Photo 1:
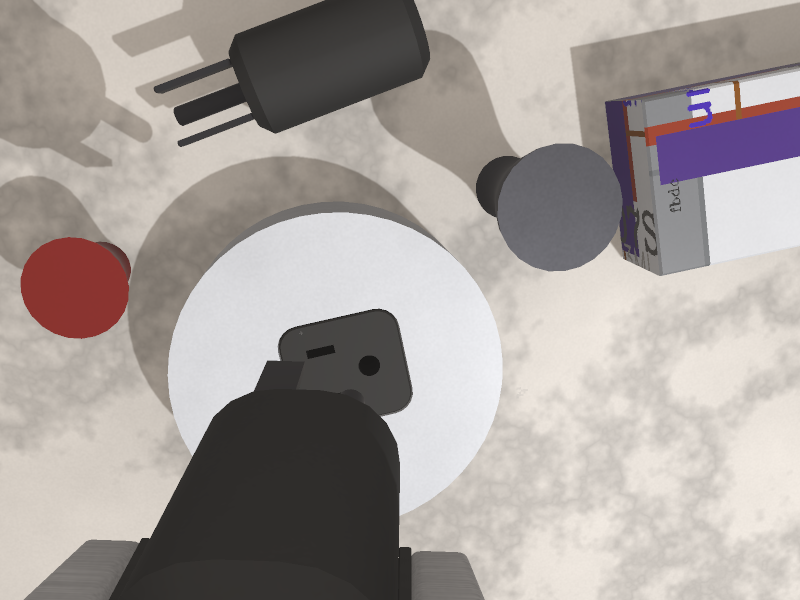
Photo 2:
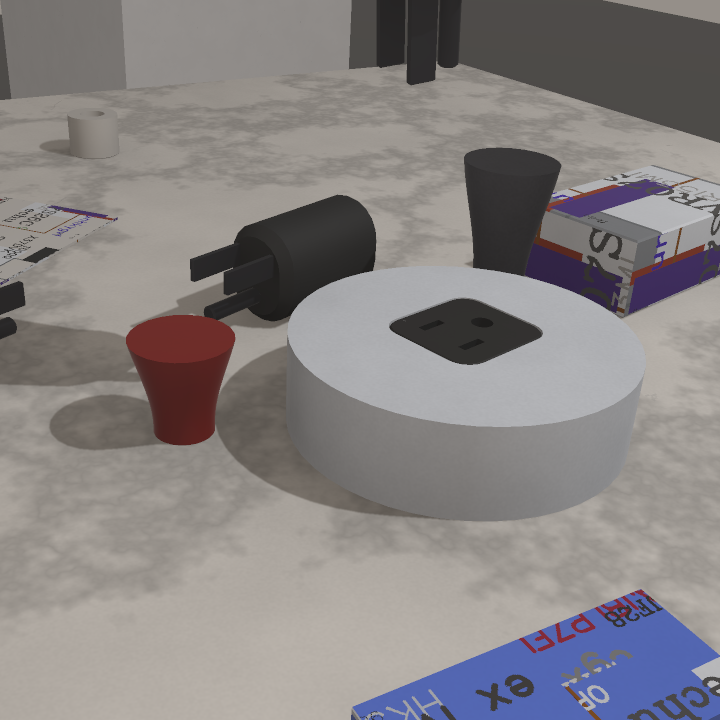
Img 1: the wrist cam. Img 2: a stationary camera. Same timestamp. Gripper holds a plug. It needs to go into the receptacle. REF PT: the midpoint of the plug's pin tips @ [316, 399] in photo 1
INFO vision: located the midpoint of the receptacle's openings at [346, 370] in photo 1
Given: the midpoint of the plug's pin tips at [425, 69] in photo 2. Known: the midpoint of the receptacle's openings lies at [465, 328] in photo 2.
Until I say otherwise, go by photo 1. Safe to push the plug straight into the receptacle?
Not yet. Tilt the plug's tail end 7° to the right and 4° nearer to the camera, pivoting on its tip. Roll it 13° anticlockwise, as seen from its tail end. Move the plug 6.4 mm to the right and 15.3 mm further from the camera. Then guide it straight in.
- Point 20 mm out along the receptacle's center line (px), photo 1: [349, 399]
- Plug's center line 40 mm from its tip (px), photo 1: [280, 544]
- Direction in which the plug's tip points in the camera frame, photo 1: [0.01, -0.32, 0.95]
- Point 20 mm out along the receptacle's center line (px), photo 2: [474, 250]
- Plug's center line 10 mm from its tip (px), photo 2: [426, 23]
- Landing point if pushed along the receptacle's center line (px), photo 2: [406, 310]
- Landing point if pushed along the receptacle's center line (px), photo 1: [316, 313]
